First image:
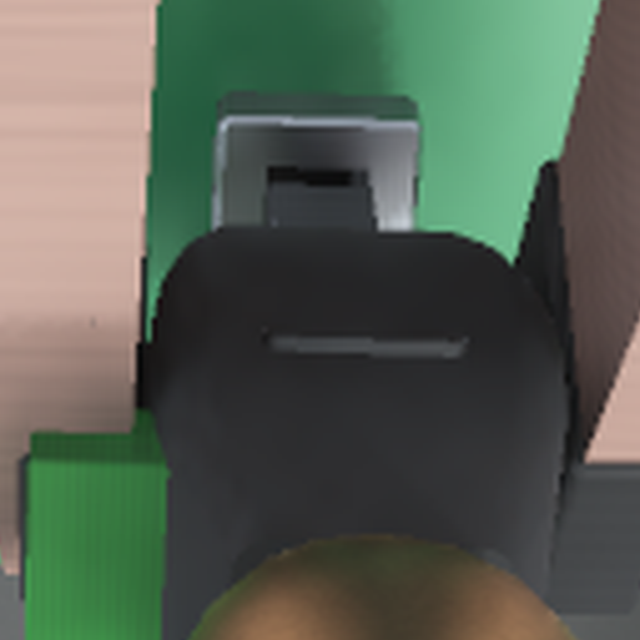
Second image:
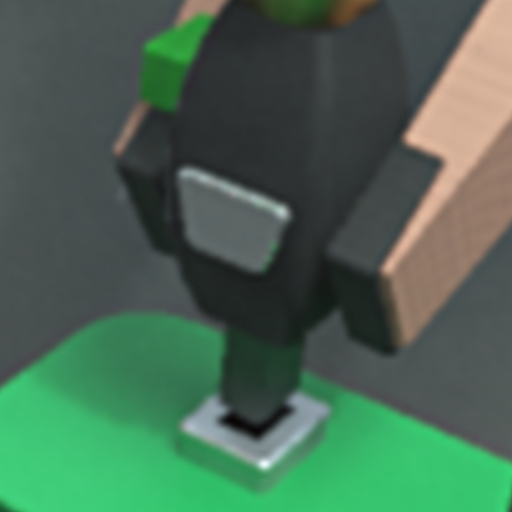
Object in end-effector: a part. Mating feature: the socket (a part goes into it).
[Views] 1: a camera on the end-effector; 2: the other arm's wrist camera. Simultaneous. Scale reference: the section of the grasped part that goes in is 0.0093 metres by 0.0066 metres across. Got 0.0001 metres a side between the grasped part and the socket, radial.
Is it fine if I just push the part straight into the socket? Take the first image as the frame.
Yes. It's lined up and straight, so push it straight in.
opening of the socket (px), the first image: (314, 234)
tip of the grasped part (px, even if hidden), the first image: (315, 248)
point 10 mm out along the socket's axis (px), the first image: (321, 294)
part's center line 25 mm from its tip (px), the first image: (335, 412)
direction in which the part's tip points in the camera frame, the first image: [0.05, -0.50, 0.87]
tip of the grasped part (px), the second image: (258, 398)
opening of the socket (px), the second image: (256, 415)
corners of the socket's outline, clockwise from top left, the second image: (213, 422), (253, 388), (297, 408), (258, 442)
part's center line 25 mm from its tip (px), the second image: (278, 227)
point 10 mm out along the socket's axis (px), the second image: (263, 351)
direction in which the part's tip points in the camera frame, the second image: [-0.07, 0.72, 0.70]
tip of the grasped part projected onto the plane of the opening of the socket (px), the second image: (256, 415)
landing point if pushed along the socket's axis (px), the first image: (314, 233)
